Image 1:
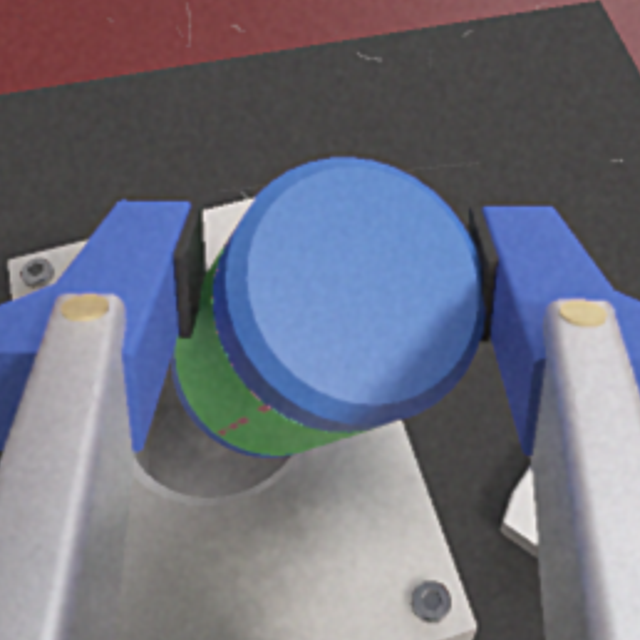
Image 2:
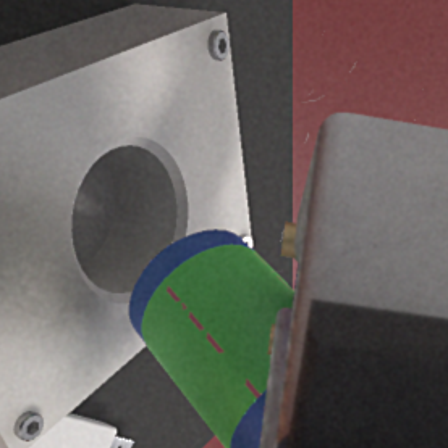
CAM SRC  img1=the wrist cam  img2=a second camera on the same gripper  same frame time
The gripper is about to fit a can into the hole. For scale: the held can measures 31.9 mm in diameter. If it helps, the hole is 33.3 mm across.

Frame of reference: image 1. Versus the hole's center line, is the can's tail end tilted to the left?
No
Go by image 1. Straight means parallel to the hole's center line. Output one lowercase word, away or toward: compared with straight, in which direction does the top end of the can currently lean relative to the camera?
toward
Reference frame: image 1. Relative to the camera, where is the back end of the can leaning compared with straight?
Toward the camera
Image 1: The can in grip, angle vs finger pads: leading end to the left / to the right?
Left
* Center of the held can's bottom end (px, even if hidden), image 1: (266, 360)
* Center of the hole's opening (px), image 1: (215, 403)
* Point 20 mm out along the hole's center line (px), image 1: (197, 348)
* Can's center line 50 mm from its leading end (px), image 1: (365, 282)
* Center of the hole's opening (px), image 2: (136, 224)
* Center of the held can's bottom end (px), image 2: (188, 284)
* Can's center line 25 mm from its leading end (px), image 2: (252, 356)
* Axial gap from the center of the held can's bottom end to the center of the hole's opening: 14.6 mm
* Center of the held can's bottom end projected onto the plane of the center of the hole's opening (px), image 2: (139, 268)
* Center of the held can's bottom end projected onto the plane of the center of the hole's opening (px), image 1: (274, 399)
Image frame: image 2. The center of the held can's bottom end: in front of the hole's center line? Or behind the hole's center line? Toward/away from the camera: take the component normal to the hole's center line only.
Behind
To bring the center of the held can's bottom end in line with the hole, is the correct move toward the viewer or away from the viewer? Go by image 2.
Toward
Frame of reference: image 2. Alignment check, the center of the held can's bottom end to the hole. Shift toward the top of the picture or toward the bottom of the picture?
Up
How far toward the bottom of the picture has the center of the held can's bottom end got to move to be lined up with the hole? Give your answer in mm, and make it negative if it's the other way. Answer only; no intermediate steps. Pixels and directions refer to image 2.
-9.5
